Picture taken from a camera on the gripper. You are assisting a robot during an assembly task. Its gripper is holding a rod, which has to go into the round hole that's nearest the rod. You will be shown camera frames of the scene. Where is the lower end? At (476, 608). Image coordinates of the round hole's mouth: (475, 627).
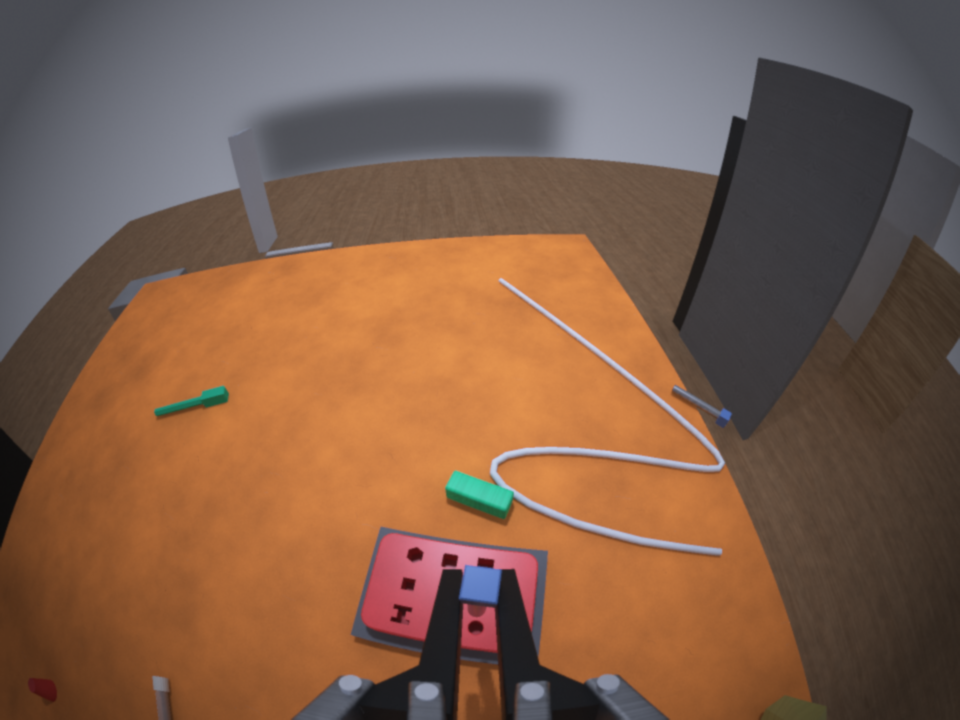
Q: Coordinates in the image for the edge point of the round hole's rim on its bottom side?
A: (475, 634)
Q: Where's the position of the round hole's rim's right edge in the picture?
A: (483, 627)
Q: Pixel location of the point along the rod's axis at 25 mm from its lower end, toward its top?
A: (478, 600)
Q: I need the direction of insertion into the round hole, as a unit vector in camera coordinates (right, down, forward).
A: [0.00, 0.72, 0.70]
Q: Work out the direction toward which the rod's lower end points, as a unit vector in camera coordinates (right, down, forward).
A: [-0.03, 0.70, 0.72]
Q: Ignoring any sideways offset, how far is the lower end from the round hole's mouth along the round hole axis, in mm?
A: Can't tell exactly from nearly end-on: roughly 41 to 63 mm. A side view would settle it.
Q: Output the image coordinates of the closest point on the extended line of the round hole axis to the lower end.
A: (474, 616)
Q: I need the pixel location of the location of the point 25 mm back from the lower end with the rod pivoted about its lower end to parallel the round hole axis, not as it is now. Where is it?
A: (476, 598)
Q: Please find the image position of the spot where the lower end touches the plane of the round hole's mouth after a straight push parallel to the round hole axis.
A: (477, 622)
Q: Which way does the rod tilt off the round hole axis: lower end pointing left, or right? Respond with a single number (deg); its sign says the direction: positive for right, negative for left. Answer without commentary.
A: -1
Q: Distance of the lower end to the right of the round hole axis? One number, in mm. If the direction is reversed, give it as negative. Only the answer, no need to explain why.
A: 1
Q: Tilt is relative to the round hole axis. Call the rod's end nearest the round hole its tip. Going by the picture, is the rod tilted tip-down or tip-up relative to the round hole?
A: tip-up
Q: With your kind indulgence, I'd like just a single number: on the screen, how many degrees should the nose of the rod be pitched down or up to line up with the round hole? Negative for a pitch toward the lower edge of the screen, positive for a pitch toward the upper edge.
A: -2°
